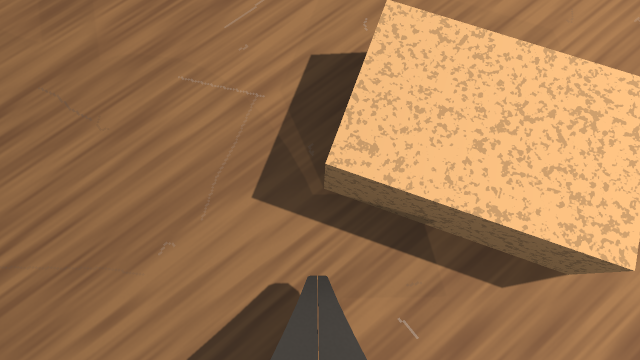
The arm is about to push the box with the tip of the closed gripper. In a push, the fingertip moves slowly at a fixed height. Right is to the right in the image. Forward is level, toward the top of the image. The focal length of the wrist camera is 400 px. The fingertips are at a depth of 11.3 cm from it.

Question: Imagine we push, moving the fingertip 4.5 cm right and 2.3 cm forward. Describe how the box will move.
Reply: It slides, and turns counterclockwise by about 15° (seen from above).

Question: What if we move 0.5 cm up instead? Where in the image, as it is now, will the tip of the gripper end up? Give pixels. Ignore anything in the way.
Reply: [317, 280]
